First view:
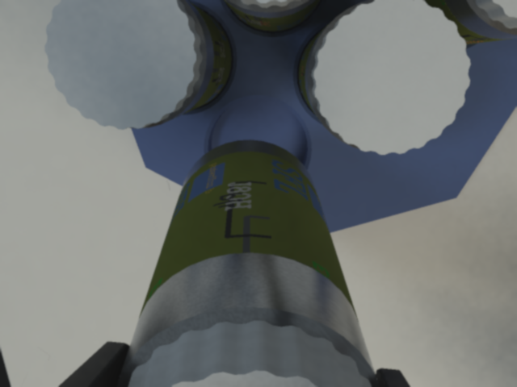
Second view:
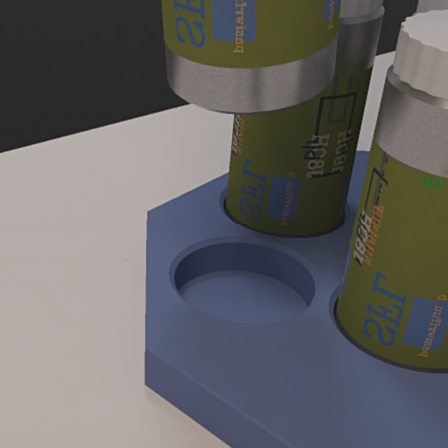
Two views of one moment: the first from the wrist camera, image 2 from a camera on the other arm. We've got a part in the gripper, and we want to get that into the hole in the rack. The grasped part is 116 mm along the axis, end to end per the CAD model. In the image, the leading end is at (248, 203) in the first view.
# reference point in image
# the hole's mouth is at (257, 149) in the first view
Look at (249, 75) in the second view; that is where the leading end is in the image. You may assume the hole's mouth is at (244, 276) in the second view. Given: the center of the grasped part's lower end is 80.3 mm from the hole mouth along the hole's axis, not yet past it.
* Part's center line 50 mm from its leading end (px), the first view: (248, 273)
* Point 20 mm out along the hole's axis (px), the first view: (255, 156)
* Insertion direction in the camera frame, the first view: [0.04, -0.24, 0.97]
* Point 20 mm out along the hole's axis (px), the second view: (249, 231)
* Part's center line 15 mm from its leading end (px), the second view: (249, 30)
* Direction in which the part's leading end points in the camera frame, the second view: [0.11, 0.74, 0.66]
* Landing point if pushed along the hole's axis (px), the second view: (228, 282)
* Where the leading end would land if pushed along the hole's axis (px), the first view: (258, 163)
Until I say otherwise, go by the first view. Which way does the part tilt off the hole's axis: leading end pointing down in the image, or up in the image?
Up
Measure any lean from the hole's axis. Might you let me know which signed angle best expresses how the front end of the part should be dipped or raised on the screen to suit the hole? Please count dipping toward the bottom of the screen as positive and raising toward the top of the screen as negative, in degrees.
+9°
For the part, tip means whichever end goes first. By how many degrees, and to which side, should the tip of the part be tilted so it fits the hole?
3° to the right
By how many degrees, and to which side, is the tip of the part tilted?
3° to the left
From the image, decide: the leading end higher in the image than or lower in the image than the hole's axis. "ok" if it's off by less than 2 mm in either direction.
Lower
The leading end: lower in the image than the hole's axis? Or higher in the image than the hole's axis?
Lower
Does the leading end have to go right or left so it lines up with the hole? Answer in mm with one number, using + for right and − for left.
0
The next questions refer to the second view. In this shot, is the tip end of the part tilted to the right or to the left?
It's tilted to the right.
